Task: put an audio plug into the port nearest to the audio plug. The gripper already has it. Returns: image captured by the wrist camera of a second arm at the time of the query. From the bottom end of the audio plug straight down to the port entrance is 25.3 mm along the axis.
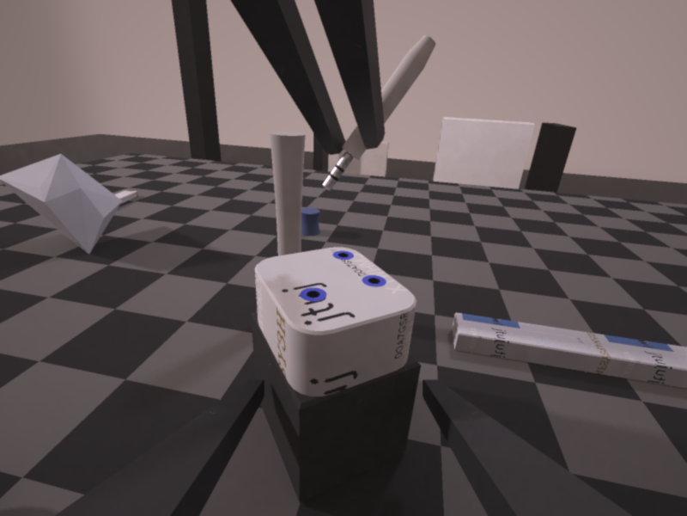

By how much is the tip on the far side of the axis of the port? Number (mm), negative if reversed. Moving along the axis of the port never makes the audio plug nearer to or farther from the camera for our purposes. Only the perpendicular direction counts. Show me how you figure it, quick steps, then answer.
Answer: Tip at (325, 188), port at (343, 255)
Gap along the axis ≈ 25.3 mm
Pushed straight in, it lands at (323, 255)
Its miss has a component of 1.1 px towards the camera
Scale that way ≈ 1.11 px/mm
Offset = 1.1 / 1.11 = 1.0 mm
Final answer: -1.0

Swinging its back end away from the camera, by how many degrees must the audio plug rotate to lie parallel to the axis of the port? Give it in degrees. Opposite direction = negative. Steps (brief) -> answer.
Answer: If it were straight, the audio plug would be seen about 76° from end-on
It's seen about 84° from end-on
Its back end leans 84 - 76 = 8° away from the camera, so its tip points towards the camera
Final answer: -8

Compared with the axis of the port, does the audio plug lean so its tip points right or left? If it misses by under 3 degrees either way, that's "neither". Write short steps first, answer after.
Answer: Tip at (325, 188)
50 mm back along its center line: (418, 56)
If it were straight, that would be at (330, 14)
The difference has a component of 91.9 px right
At about 3.35 px/mm, that's 91.9 / 3.35 = 27.4 mm
Its back end leans asin(27.4 / 50) = 33° that way, so its tip points left
Final answer: Left
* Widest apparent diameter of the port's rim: 11 px
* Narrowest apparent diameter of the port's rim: 5 px
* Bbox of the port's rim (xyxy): [337, 252, 348, 257]
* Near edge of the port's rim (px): (343, 257)
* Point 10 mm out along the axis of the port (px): (344, 230)
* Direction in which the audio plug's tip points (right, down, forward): [-0.59, 0.78, 0.22]
